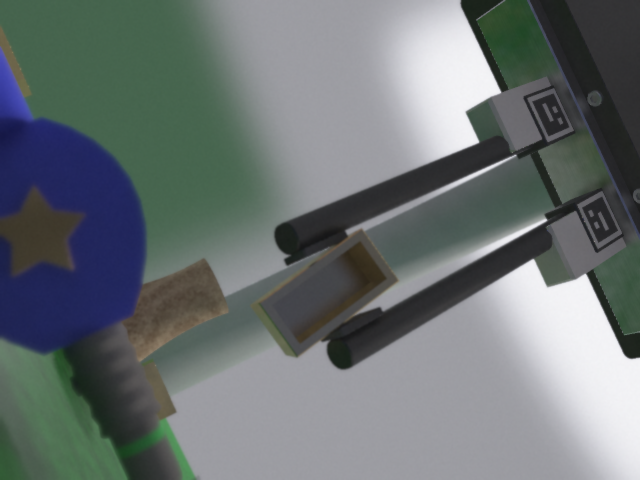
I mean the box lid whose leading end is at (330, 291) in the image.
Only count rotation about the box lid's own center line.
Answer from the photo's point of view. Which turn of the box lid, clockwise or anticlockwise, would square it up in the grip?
Clockwise
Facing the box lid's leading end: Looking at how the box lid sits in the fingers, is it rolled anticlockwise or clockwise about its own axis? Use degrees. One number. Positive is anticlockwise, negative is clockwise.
+11
